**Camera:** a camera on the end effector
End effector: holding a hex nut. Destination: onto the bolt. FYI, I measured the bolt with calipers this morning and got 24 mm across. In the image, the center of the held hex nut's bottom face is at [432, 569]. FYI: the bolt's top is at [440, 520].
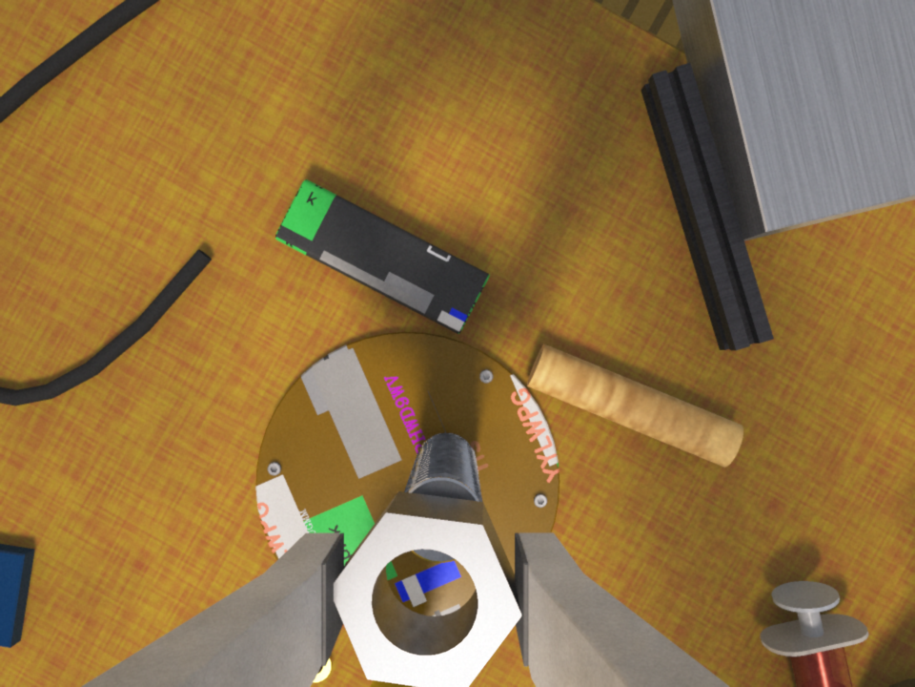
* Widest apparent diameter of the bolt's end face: 81 px
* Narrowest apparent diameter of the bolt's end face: 80 px
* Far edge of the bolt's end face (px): [436, 561]
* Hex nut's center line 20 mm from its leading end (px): [424, 601]
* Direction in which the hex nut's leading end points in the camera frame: [0.05, -0.01, 1.00]
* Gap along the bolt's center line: 4 mm
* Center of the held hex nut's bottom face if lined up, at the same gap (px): [440, 525]
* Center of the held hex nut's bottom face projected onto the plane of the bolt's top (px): [433, 563]
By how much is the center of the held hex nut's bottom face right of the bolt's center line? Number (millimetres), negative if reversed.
-1
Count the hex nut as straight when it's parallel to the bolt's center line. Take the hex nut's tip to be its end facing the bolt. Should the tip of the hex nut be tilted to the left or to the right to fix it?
The tip should be tilted to the left.
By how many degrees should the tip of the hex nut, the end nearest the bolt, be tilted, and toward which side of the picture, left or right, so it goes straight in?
3° to the left
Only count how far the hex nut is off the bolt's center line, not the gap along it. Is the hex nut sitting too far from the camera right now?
Yes
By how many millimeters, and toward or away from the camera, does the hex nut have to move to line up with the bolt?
12 mm toward the camera.
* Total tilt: 3°
